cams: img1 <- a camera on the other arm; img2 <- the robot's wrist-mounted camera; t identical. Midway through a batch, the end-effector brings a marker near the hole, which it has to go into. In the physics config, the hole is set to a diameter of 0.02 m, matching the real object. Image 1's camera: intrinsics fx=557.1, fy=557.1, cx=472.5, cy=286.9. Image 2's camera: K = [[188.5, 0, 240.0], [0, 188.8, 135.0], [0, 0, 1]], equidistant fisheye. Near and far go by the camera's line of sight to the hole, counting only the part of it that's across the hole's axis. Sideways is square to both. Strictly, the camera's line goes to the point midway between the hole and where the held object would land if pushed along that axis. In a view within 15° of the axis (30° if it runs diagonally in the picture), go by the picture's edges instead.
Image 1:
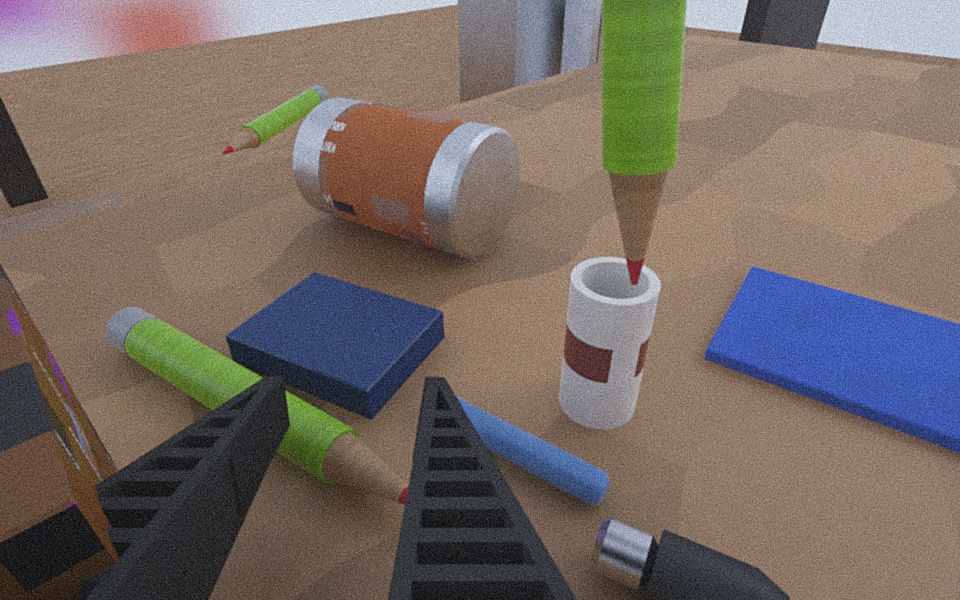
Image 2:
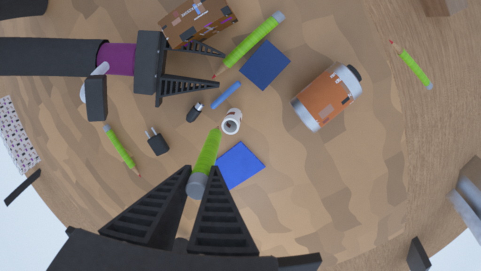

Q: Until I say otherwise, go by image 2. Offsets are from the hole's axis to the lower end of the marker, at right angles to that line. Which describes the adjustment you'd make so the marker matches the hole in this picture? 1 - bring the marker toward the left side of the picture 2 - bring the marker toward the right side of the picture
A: 2
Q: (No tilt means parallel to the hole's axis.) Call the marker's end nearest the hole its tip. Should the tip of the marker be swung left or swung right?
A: It should be swung right.
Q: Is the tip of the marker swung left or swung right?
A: It's swung left.
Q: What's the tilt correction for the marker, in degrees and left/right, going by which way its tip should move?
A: 3° right
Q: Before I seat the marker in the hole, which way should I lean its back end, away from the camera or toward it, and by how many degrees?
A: Away from the camera, by 7 degrees.
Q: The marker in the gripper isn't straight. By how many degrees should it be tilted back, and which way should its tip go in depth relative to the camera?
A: 7°, tip toward the camera
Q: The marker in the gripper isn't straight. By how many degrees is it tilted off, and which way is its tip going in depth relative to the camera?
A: 7°, tip away from the camera
